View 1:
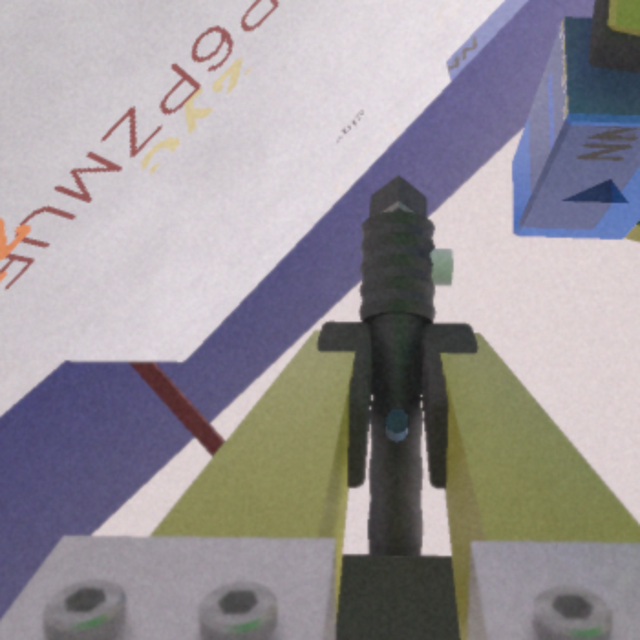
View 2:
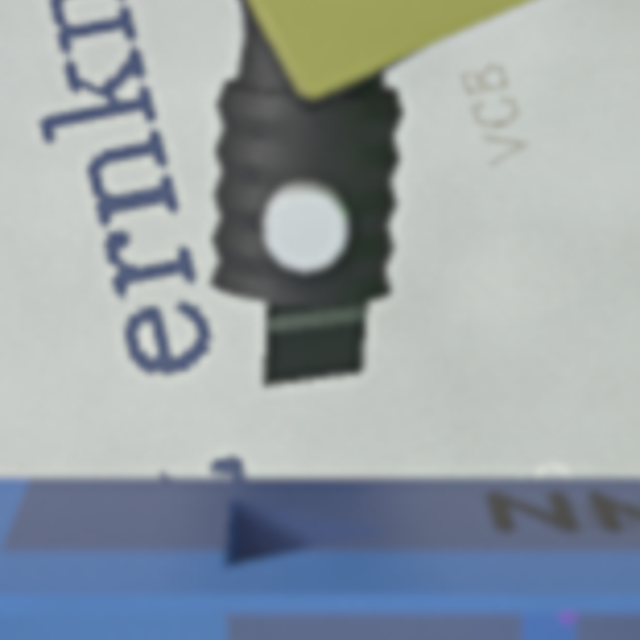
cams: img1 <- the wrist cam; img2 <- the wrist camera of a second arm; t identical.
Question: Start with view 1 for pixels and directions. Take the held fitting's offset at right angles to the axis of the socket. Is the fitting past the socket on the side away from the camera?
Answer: No
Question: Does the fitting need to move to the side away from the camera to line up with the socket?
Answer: Yes
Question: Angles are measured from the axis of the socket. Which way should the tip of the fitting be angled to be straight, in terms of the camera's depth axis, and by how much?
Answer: Toward the camera, 3°
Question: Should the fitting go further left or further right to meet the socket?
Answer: right
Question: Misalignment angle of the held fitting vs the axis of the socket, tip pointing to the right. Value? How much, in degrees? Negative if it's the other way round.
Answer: -2
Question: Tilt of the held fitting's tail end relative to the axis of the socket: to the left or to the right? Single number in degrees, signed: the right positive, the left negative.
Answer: 2
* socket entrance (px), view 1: (599, 194)
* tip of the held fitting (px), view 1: (398, 188)
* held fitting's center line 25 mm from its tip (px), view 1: (397, 337)
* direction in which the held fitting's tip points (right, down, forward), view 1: [0.01, -0.93, 0.37]
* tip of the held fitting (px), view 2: (296, 371)
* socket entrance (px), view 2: (280, 531)
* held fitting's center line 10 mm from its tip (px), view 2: (302, 250)
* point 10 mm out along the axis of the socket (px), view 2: (280, 379)
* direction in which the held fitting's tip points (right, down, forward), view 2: [-0.05, 0.94, 0.34]
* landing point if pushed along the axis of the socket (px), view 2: (296, 378)
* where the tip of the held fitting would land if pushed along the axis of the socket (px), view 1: (398, 185)
